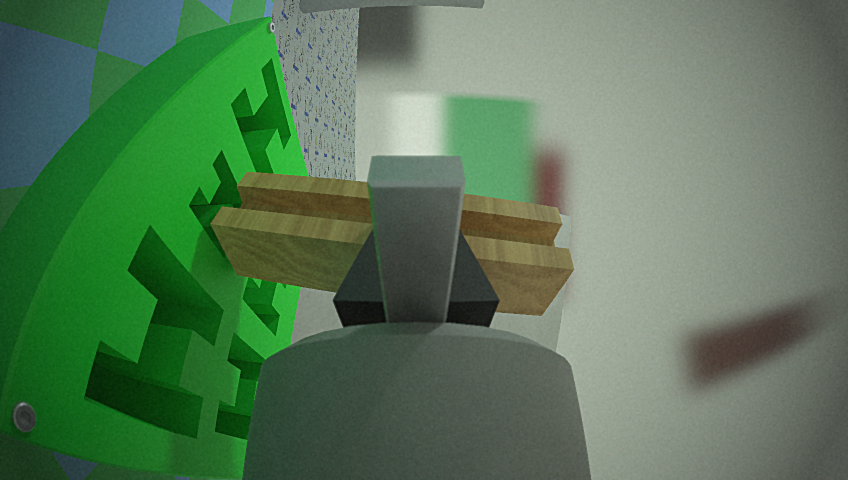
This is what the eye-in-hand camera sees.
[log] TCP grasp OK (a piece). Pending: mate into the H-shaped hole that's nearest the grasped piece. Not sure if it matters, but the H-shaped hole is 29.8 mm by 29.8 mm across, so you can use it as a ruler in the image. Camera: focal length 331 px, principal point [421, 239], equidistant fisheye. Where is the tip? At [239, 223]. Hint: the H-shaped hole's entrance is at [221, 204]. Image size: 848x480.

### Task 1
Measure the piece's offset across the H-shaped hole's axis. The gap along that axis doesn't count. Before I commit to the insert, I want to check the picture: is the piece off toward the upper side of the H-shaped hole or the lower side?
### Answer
It's off toward the lower side in the picture.
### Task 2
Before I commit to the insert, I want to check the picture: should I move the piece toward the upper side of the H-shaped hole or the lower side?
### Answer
Move it toward the upper side in the picture.
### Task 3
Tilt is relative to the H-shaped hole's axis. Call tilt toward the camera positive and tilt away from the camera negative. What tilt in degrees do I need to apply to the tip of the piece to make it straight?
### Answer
+1.9°
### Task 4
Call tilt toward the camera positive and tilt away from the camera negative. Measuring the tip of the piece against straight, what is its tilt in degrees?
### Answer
-1.9°
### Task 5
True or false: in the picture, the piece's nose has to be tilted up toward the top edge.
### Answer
False
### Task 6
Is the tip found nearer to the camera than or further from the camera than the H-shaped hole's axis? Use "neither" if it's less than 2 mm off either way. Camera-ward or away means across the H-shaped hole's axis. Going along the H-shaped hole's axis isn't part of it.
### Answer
Further
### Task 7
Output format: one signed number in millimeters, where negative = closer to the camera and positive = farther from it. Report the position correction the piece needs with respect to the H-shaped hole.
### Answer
-8
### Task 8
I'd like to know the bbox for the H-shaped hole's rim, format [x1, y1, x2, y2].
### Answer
[192, 151, 244, 257]
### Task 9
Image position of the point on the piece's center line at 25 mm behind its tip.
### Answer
[294, 230]
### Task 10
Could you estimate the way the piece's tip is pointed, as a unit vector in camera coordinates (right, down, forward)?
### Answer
[-0.99, -0.12, 0.00]
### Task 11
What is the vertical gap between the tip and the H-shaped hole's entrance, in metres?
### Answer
0.004
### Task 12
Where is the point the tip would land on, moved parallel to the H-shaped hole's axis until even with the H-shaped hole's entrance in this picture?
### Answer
[231, 223]
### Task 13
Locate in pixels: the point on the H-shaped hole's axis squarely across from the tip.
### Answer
[228, 203]
